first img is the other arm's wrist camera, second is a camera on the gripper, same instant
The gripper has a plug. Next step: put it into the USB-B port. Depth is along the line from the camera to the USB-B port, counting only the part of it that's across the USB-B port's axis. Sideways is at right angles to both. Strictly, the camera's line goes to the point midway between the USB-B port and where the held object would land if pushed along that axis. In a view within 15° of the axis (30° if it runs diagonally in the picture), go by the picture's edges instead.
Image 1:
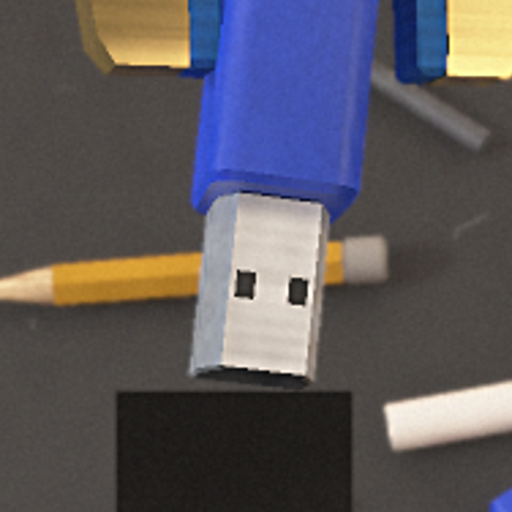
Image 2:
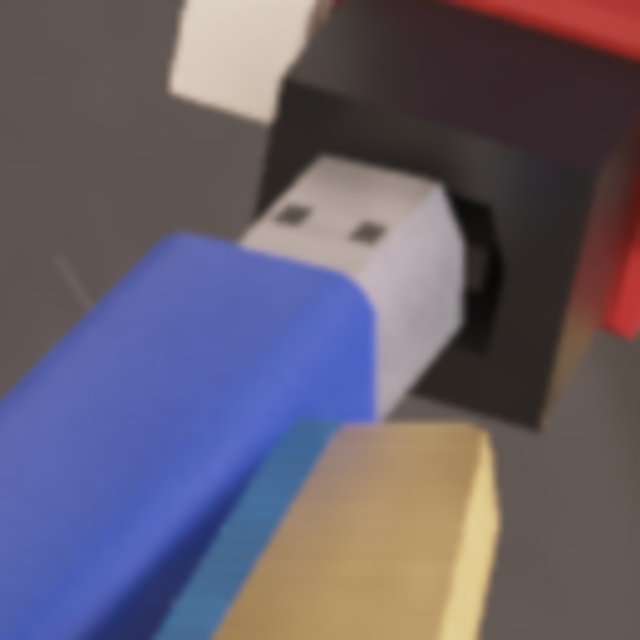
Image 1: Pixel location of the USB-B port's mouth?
(232, 392)
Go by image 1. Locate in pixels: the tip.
(253, 379)
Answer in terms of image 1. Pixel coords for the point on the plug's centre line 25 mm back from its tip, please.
(290, 24)
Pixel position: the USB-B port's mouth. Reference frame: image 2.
(412, 258)
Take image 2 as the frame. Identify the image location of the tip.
(382, 235)
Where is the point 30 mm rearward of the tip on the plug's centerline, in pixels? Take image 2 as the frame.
(70, 586)
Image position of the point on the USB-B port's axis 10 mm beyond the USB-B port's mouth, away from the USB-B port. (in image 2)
(347, 354)
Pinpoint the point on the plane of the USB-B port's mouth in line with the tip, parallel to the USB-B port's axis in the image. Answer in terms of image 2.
(387, 227)
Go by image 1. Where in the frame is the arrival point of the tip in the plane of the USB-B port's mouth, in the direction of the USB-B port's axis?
(253, 392)
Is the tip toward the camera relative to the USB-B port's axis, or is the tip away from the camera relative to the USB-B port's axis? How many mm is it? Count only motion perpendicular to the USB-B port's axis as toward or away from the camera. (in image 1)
toward, 1 mm
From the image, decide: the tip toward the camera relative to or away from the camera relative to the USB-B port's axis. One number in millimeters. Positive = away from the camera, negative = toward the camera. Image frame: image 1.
-1
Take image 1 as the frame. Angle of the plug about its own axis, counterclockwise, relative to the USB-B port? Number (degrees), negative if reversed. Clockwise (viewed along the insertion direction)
8
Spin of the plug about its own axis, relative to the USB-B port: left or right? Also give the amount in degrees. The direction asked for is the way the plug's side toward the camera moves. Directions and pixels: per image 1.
right, 8°
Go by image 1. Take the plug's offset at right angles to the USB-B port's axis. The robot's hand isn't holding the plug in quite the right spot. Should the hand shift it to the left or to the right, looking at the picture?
It should shift it to the left.
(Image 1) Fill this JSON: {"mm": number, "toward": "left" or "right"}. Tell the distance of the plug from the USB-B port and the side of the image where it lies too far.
{"mm": 1, "toward": "right"}
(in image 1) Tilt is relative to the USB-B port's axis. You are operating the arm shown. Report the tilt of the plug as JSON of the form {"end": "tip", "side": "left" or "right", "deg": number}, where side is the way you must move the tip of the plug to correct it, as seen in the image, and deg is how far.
{"end": "tip", "side": "right", "deg": 6}
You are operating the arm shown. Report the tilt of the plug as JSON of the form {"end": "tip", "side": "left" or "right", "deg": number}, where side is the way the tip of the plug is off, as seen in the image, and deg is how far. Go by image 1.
{"end": "tip", "side": "left", "deg": 6}
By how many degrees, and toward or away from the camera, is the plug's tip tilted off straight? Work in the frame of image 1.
5 degrees, toward the camera.
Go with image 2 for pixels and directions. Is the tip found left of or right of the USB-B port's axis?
left
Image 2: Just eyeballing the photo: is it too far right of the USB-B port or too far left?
It's too far left.
